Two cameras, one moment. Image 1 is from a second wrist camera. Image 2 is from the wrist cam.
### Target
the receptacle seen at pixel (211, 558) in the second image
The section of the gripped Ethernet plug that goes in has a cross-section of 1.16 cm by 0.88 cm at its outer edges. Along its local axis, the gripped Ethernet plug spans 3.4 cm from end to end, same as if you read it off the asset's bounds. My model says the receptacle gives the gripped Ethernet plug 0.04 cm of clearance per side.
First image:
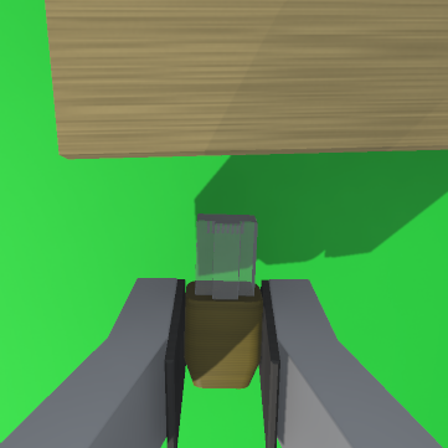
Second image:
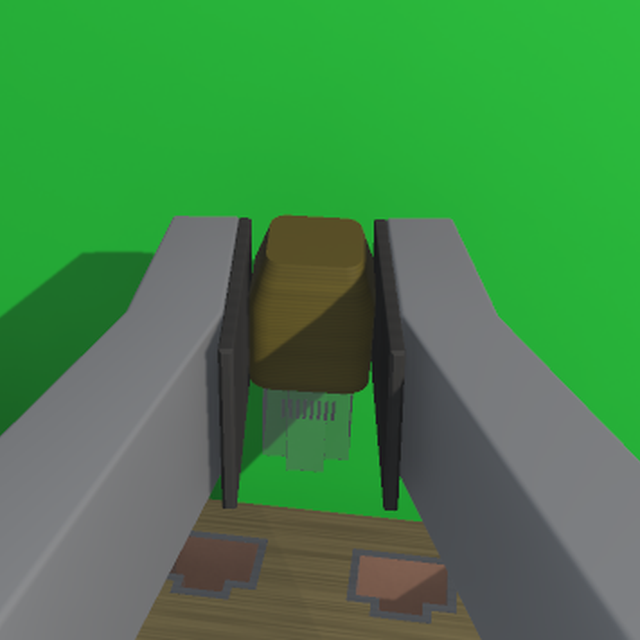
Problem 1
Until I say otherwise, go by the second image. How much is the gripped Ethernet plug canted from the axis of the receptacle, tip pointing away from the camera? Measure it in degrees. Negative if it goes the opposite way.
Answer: +11
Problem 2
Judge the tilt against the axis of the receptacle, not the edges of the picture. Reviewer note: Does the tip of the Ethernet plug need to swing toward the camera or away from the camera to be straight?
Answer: The tip needs to swing 11° toward the camera.
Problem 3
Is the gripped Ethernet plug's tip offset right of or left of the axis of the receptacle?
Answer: Right
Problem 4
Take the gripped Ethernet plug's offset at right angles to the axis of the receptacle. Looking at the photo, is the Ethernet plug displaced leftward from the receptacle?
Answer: No
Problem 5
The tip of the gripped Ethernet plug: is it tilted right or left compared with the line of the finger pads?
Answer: Left
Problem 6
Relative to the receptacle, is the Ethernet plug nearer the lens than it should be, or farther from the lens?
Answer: Farther
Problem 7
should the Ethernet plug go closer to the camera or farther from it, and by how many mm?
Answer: closer to the camera, 0.8 mm
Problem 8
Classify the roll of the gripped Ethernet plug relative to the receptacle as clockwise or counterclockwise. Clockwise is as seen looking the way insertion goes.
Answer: Counterclockwise
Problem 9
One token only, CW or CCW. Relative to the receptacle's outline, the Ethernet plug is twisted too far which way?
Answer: CCW
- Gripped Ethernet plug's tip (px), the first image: [226, 217]
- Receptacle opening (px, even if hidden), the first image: [301, 127]
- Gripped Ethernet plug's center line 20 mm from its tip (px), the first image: [223, 314]
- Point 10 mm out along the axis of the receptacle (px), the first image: [297, 179]
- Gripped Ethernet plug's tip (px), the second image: [306, 439]
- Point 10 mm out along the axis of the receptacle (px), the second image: [209, 499]
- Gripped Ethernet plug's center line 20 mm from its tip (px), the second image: [311, 327]
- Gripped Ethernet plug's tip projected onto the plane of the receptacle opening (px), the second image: [304, 551]
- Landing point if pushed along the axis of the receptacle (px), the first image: [228, 124]
